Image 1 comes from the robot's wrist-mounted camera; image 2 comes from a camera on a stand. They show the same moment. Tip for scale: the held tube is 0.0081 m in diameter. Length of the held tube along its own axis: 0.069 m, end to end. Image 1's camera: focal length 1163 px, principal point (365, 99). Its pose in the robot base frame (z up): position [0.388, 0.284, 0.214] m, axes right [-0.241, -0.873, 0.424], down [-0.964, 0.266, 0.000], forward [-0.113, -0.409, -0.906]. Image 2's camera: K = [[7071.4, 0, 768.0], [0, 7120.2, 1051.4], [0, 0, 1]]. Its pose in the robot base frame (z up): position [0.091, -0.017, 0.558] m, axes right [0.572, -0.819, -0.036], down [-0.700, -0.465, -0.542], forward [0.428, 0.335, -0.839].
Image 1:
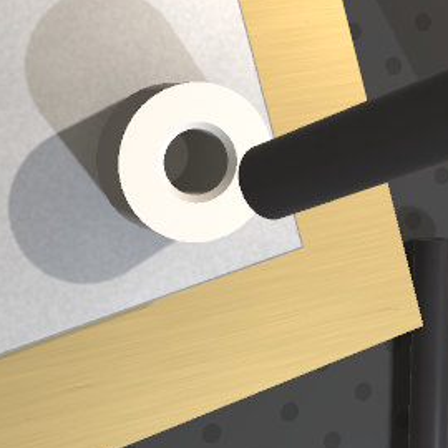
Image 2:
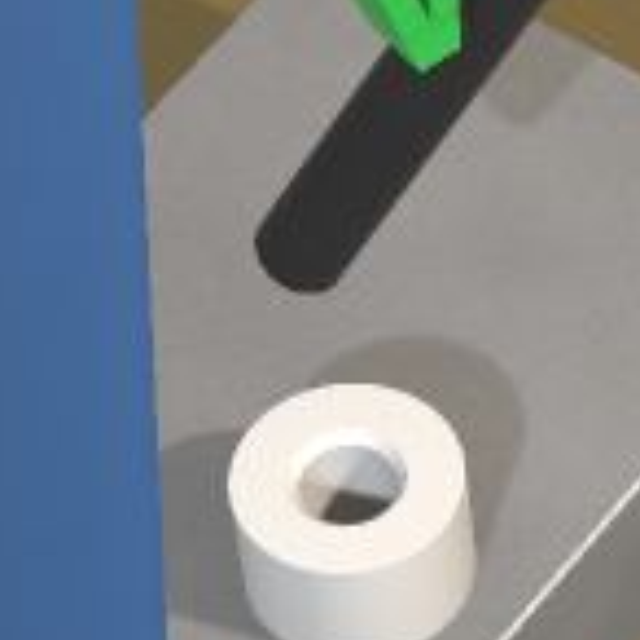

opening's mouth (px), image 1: (198, 162)
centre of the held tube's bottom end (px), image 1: (268, 182)
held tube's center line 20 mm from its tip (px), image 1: (406, 131)
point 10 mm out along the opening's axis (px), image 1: (222, 166)
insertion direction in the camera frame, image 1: [-0.42, 0.00, 0.91]
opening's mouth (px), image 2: (346, 477)
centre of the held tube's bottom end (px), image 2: (299, 251)
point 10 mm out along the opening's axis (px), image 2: (336, 406)
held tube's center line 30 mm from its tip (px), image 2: (436, 63)
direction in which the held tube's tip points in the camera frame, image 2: [-0.42, 0.41, 0.81]
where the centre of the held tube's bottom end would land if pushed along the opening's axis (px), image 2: (331, 471)
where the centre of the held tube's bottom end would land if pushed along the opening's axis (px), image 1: (187, 167)
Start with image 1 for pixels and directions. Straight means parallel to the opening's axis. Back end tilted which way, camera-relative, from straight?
Away from the camera.
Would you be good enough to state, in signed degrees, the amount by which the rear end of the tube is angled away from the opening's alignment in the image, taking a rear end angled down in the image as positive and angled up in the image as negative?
-21°
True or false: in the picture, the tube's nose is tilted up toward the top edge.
False
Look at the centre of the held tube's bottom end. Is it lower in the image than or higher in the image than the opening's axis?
lower
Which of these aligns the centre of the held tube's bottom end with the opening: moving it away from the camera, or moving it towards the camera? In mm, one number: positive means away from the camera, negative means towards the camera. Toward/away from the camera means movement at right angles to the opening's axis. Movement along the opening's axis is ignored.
+1.3
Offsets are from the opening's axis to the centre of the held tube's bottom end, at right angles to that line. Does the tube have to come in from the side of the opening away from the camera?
No
